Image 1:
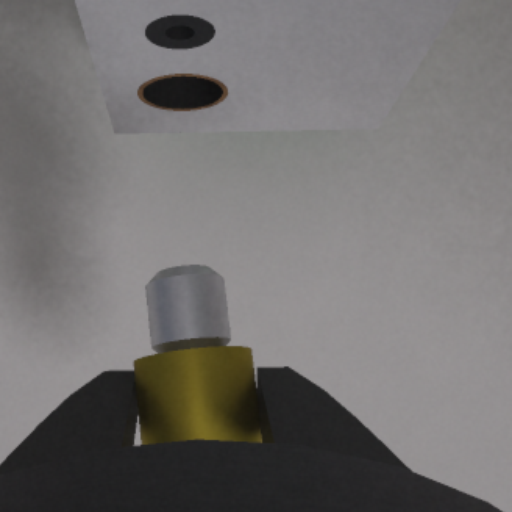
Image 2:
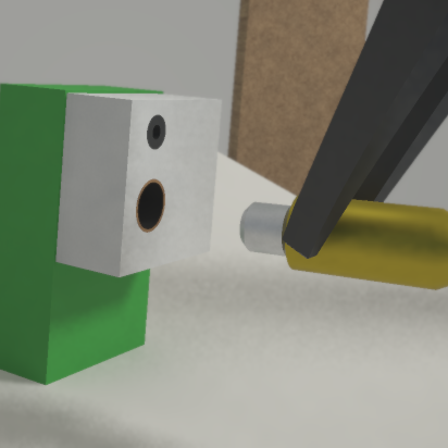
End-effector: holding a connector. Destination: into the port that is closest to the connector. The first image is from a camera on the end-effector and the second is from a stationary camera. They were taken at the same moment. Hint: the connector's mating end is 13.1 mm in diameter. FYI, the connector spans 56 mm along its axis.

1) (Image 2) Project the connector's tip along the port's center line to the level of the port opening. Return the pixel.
x=149, y=207
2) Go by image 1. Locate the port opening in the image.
x=182, y=93
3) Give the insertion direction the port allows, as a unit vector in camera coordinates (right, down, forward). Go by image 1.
[-0.02, -0.99, 0.11]
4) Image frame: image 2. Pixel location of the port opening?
x=150, y=205
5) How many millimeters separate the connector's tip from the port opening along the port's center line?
30.3 mm
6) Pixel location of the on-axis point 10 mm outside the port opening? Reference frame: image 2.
x=181, y=211
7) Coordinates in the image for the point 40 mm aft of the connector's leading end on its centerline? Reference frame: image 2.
x=402, y=244
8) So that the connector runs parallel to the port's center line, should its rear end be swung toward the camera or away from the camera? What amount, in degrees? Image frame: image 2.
Toward, 4°
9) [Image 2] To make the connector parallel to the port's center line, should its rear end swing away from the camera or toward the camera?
Toward
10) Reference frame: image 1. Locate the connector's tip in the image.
x=183, y=271
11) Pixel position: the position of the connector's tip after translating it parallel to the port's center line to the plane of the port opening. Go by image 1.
x=180, y=94
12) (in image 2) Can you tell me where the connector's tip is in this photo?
x=246, y=225
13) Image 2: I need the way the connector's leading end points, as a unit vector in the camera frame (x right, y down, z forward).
[-0.86, -0.06, 0.50]
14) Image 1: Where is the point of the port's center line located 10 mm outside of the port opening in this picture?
x=184, y=151
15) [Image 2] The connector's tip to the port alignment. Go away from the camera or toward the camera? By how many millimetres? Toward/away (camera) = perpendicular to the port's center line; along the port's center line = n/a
Away, 0.4 mm
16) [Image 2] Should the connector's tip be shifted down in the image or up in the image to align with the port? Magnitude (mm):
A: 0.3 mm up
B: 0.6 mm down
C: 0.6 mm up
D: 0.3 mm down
C
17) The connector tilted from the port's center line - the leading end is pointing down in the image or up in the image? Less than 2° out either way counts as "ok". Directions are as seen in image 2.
Down
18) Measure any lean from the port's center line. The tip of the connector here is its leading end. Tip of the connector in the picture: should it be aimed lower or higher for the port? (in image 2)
higher
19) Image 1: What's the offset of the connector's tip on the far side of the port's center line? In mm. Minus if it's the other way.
0.6
